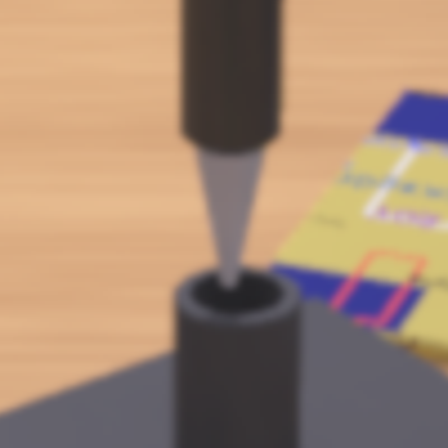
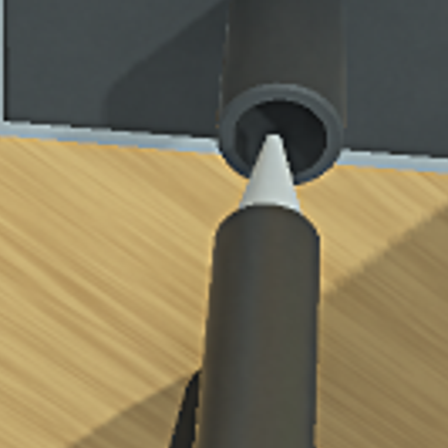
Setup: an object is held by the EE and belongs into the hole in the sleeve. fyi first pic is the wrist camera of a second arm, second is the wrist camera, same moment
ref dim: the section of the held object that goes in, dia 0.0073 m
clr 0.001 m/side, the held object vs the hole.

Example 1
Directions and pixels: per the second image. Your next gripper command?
It's lined up and straight, so slide it straight in.
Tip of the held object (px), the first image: (228, 282)
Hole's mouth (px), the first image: (237, 292)
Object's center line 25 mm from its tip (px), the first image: (231, 43)
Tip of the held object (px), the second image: (273, 140)
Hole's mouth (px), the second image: (279, 138)
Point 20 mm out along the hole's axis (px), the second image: (272, 269)
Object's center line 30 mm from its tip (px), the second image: (260, 347)
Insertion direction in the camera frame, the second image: [0.09, -0.64, 0.76]
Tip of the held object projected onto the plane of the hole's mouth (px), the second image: (273, 133)
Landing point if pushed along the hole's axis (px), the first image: (228, 292)
